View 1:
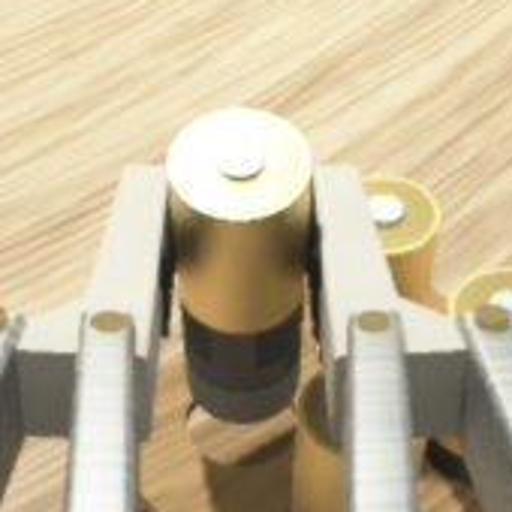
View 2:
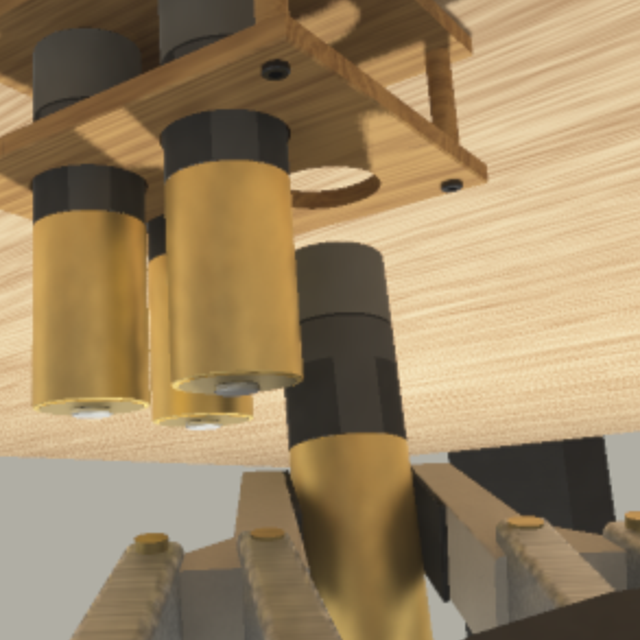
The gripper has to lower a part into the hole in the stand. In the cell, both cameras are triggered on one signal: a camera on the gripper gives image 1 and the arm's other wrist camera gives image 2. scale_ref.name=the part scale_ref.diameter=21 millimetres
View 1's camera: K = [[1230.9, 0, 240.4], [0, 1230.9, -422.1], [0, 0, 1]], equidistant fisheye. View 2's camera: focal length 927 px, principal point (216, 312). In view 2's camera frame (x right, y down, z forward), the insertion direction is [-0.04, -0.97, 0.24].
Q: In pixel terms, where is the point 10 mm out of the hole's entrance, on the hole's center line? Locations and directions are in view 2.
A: (327, 237)
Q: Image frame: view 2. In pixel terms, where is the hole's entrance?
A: (323, 189)
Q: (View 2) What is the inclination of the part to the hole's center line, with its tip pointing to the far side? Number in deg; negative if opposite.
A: 8
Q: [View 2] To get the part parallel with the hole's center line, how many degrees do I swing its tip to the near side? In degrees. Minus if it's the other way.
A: 8
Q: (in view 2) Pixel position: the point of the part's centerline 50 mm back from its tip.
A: (356, 526)
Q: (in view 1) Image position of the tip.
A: (243, 377)
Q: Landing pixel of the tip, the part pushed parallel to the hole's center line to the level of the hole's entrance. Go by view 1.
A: (243, 421)
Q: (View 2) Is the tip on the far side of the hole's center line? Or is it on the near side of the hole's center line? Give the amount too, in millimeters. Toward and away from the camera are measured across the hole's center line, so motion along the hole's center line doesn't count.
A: Far side, 0.1 mm
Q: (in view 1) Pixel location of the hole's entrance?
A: (242, 421)
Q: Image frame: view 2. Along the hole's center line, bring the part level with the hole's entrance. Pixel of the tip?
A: (322, 189)
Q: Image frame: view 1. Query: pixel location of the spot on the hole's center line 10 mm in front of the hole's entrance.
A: (242, 393)
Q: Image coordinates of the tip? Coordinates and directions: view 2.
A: (328, 264)
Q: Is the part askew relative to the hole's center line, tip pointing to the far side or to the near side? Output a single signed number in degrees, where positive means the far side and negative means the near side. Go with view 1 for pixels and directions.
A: 9
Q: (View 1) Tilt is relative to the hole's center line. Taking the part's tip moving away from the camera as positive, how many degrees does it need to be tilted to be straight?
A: -9°
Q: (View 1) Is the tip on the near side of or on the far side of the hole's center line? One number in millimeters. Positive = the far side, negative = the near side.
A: 0.1
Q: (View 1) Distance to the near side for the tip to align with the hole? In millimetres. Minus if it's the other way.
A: 0.1
